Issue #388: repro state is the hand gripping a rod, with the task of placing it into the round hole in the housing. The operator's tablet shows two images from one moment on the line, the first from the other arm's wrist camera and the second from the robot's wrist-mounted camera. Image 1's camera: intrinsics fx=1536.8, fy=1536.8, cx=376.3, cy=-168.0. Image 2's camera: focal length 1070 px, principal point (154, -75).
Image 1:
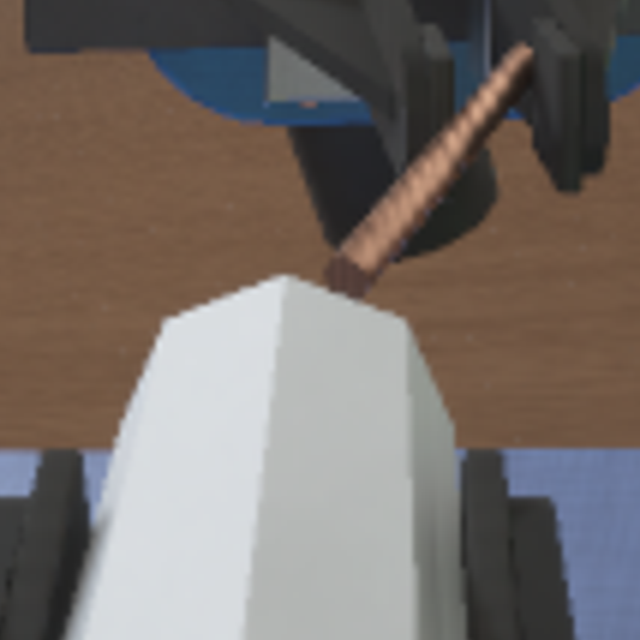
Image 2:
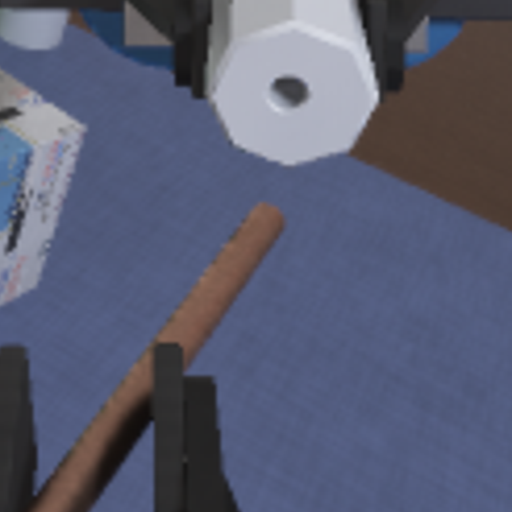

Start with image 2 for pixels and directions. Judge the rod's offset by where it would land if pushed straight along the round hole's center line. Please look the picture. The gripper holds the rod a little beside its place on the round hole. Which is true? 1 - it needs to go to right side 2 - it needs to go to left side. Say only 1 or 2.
1
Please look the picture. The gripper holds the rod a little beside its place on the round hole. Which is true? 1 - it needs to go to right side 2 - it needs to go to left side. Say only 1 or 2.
1
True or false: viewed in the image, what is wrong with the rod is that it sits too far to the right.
False
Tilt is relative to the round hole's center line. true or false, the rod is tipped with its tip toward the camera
false
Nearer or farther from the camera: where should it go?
nearer
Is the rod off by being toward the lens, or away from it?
Away from the lens, 2 mm.
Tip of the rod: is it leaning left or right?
Right.
